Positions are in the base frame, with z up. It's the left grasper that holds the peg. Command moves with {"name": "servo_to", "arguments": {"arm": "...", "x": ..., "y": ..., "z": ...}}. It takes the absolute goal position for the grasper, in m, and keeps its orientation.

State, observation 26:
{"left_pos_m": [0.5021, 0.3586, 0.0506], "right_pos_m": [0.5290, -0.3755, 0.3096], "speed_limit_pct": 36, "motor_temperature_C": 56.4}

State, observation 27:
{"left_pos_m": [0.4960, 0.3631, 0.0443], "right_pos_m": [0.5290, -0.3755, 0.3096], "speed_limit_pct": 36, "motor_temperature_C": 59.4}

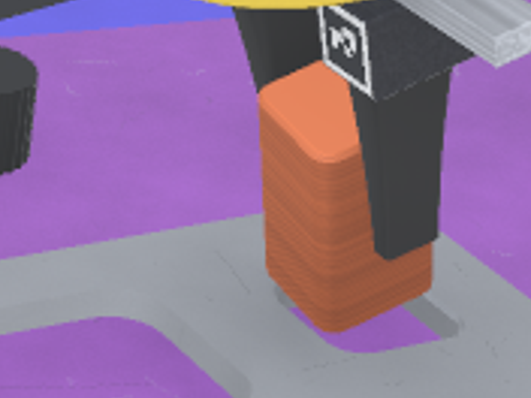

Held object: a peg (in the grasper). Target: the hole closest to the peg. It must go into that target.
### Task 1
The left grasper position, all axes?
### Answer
[0.4960, 0.3631, 0.0443]
